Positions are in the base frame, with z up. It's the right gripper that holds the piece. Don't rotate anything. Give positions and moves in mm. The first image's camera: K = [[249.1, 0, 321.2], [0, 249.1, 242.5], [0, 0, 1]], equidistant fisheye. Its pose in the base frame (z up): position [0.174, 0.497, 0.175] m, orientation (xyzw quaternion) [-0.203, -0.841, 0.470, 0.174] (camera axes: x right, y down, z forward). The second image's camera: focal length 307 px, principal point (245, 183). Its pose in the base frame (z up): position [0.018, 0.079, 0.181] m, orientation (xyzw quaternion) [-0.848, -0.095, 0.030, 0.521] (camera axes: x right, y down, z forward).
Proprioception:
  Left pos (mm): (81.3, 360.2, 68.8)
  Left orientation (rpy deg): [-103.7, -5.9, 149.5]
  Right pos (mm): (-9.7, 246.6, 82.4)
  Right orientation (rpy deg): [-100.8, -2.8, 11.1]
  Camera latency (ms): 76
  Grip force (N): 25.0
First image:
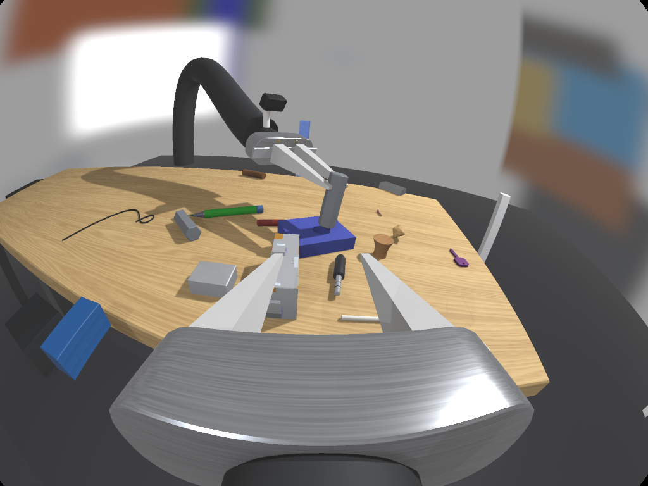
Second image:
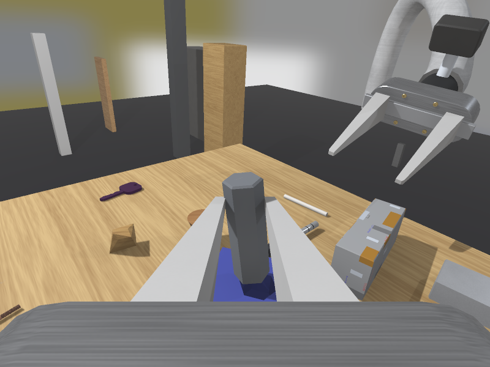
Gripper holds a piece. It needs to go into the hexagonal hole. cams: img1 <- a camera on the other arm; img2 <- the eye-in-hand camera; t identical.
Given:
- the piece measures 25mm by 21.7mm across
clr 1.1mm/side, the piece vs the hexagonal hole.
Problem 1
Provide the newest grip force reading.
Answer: 25.0 N
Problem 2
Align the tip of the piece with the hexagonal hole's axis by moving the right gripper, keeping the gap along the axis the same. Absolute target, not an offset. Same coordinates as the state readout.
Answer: (-4.5, 244.4, 82.4)
